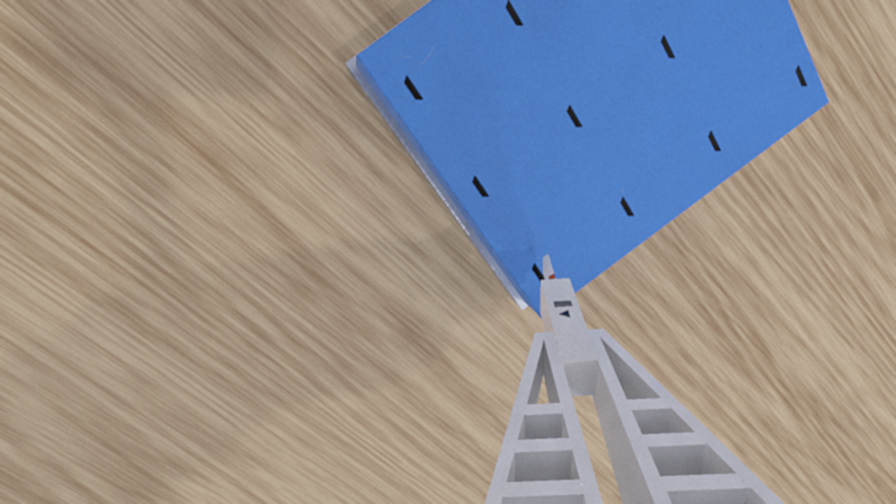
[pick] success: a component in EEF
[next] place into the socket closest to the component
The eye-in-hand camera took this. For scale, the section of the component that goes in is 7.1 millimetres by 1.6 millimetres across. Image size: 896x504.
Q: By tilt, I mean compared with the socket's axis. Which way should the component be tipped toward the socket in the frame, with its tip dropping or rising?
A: dropping
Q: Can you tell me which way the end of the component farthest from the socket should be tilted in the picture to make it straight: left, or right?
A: Right
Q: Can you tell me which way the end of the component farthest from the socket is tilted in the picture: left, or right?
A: Left
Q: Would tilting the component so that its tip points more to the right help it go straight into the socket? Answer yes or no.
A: no
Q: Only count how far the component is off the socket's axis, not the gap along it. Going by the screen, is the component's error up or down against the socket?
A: The error is up on the screen.
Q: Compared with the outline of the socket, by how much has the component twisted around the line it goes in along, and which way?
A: Clockwise, 29°.
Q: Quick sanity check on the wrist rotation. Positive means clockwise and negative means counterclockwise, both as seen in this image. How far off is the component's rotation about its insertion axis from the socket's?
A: 29°
